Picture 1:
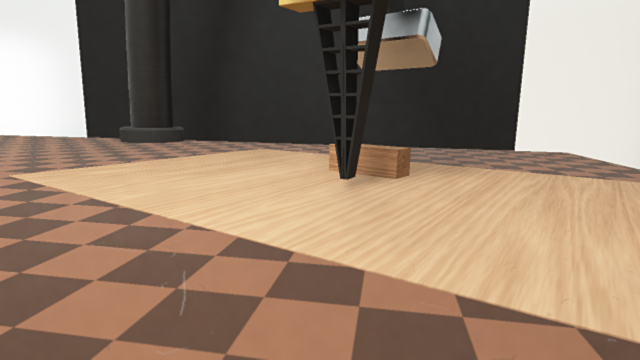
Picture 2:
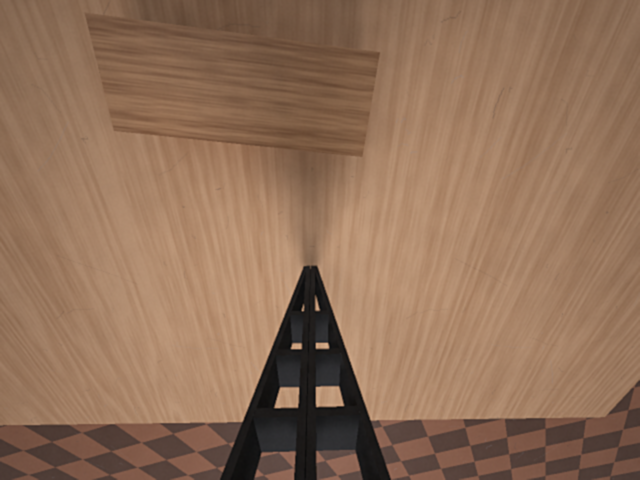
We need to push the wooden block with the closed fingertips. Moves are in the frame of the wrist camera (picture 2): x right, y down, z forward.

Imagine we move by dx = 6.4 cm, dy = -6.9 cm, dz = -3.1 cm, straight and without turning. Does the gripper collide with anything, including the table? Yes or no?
No
